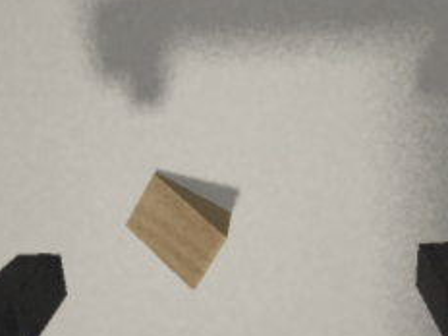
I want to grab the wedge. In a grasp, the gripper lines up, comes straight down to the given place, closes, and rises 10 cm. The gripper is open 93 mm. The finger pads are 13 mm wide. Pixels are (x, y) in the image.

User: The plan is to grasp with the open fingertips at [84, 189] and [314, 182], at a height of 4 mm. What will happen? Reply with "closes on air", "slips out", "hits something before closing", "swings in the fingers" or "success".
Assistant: slips out
